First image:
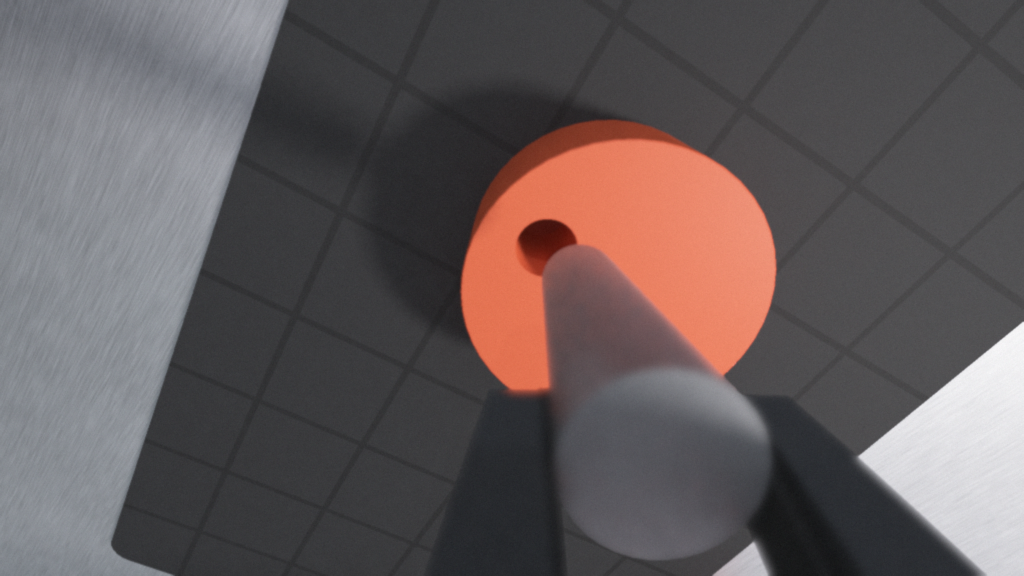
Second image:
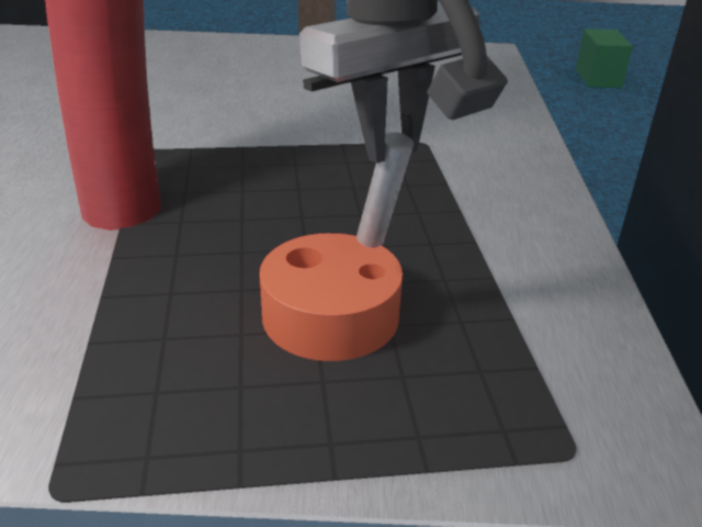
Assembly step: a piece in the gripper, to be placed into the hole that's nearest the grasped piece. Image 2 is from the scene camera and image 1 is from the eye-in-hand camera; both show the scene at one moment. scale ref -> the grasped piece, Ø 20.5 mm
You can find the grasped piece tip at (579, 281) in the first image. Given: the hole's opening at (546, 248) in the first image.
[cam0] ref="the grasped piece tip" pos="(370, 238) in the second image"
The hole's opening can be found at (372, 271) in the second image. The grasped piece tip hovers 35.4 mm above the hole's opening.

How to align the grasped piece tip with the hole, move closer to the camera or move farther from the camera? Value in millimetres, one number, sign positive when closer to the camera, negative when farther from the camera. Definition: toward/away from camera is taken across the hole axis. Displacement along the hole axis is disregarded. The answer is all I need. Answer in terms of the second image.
-7.9
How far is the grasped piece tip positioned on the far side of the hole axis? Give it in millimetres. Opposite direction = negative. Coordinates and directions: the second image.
-7.9
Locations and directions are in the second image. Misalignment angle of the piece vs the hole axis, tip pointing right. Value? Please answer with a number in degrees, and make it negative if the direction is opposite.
-10
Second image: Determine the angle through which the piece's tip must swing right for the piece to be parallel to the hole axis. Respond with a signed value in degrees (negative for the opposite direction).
10
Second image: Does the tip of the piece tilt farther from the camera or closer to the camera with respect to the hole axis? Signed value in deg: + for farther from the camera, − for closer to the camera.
9
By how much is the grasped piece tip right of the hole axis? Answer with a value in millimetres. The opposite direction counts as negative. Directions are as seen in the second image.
-2.6
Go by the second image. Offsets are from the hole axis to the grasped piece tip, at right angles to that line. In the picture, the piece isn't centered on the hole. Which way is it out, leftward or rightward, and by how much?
Leftward, 2.6 mm
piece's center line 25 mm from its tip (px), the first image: (589, 304)
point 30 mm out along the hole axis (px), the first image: (551, 287)
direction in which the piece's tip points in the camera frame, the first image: [0.05, -0.22, 0.98]
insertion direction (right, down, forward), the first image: [0.02, -0.44, 0.90]
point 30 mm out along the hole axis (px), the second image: (373, 239)
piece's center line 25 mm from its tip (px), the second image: (377, 213)
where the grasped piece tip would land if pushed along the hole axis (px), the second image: (368, 277)
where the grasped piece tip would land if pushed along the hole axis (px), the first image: (568, 236)
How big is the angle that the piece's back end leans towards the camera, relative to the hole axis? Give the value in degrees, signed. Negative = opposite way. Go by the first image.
14
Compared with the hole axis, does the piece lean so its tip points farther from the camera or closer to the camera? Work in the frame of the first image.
farther
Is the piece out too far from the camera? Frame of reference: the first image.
No
